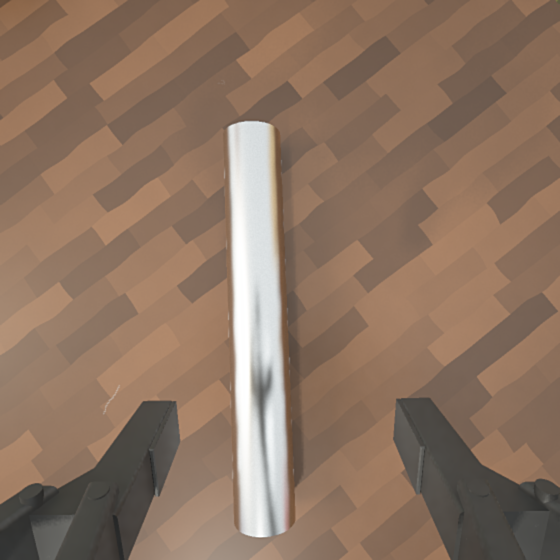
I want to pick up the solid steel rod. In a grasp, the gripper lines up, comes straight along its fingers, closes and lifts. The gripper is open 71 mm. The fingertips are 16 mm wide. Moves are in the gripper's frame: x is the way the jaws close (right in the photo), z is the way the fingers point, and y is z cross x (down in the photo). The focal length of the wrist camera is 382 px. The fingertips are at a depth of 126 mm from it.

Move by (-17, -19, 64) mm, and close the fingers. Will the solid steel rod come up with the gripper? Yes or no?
Yes

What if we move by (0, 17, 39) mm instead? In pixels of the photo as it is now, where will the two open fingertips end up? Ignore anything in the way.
(205, 399) and (366, 397)

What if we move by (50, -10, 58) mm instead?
(315, 324) and (468, 322)

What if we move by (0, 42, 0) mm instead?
(189, 522) and (386, 520)

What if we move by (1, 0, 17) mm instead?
(192, 391) and (382, 389)
